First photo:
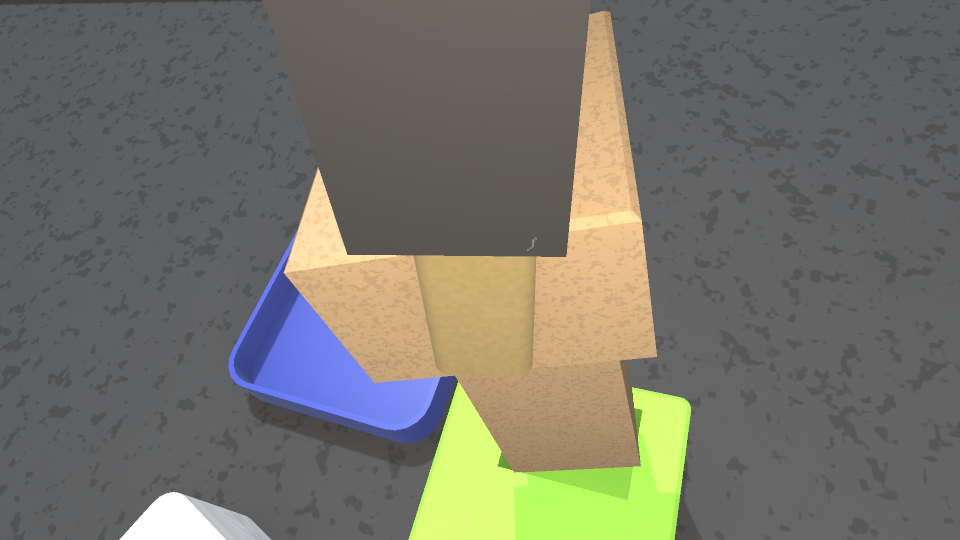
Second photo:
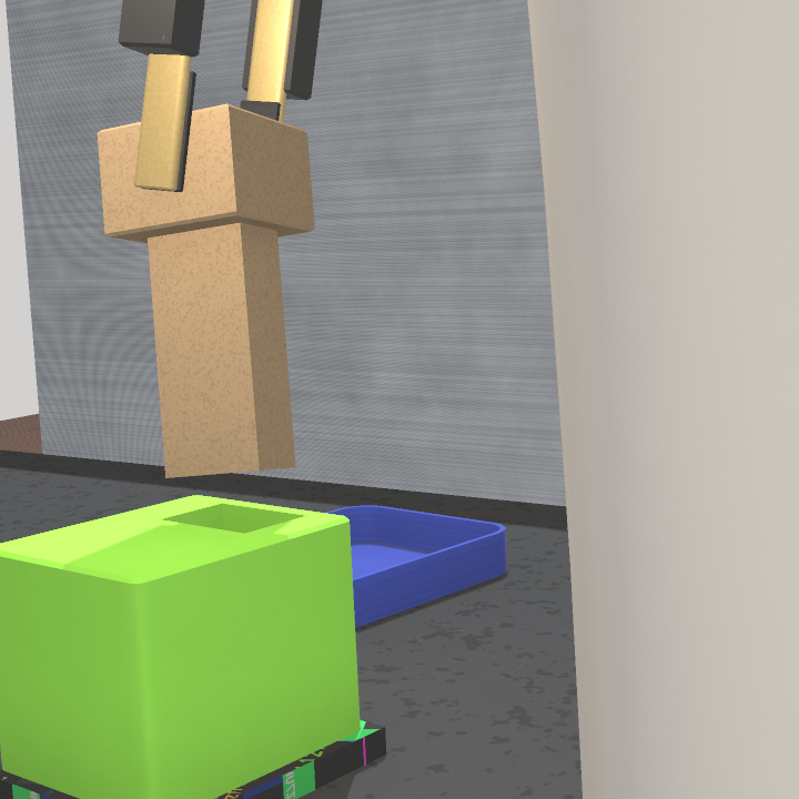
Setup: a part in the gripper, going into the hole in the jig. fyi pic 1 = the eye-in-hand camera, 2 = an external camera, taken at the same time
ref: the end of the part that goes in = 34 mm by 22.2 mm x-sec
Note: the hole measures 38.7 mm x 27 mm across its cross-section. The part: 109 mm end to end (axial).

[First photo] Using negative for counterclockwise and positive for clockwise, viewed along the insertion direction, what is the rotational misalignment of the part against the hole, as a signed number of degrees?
-15°

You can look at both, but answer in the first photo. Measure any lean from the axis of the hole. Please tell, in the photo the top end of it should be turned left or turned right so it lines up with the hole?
right

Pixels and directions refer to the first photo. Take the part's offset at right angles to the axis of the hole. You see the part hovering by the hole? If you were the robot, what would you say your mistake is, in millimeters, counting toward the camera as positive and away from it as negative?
+2 mm

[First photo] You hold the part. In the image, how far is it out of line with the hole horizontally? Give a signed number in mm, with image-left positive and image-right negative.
-2 mm

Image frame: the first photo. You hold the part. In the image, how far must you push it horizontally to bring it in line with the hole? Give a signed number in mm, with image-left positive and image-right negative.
+2 mm

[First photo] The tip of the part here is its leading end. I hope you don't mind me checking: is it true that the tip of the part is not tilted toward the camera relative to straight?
No

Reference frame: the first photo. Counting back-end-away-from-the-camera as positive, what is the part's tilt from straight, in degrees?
9 degrees

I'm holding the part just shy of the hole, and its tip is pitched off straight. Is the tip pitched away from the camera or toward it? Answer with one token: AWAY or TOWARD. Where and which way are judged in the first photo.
TOWARD
